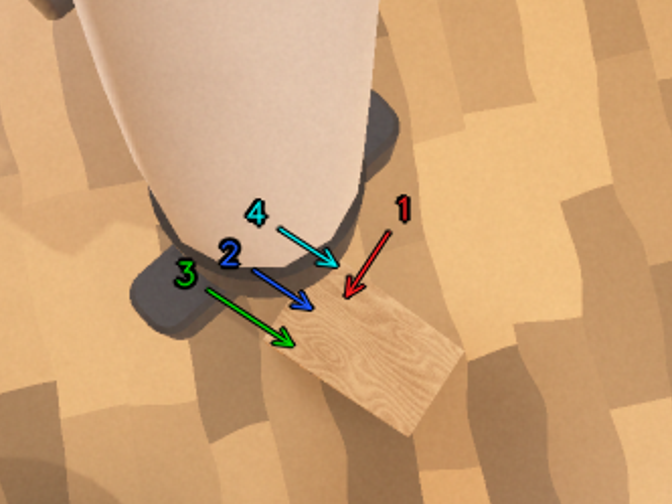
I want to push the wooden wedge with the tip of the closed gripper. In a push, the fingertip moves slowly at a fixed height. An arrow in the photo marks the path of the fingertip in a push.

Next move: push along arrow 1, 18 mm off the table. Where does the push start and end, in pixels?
From (388, 232) to (347, 295)

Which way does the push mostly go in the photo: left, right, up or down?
down

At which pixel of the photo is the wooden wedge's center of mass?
(346, 333)

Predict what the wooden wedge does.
It slides, and turns counterclockwise by about 10° (seen from above).
